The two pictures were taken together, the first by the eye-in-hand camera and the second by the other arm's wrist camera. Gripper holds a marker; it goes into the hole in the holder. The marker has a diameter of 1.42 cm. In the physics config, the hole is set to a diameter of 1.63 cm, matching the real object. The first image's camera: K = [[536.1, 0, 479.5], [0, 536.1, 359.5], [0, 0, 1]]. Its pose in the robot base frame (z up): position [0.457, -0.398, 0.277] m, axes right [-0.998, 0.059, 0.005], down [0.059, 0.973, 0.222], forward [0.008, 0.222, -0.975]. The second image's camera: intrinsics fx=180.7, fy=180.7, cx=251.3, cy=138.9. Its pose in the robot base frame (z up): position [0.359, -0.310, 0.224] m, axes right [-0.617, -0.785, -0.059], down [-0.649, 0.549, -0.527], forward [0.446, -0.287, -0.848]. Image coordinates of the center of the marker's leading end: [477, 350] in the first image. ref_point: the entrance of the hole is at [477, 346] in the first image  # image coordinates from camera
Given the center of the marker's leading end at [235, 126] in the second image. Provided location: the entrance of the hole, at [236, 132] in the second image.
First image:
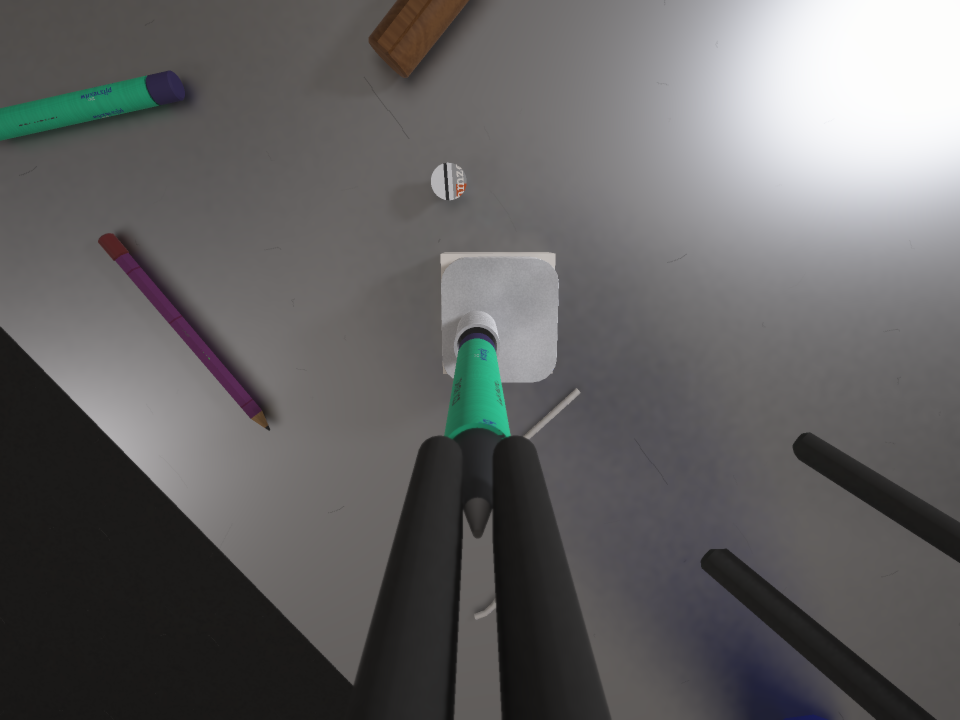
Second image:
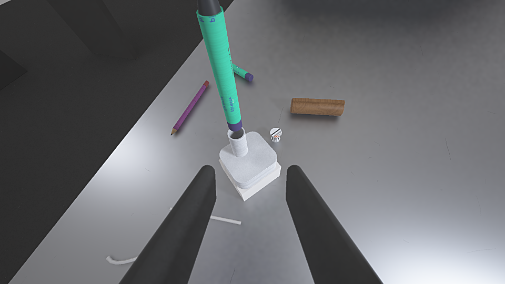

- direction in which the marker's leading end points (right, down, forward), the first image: [-0.01, -0.22, 0.98]
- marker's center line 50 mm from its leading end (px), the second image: [227, 88]
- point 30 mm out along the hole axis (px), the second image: [231, 114]
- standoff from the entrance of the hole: 11.0 mm
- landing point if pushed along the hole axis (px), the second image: [236, 132]
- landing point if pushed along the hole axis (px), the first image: [477, 344]
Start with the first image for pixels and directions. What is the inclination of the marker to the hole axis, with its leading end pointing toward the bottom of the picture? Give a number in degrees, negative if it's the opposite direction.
0
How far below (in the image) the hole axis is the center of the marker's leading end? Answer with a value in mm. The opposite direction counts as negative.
-0.8
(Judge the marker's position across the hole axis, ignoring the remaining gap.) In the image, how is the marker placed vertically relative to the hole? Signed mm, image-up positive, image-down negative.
+0.8 mm
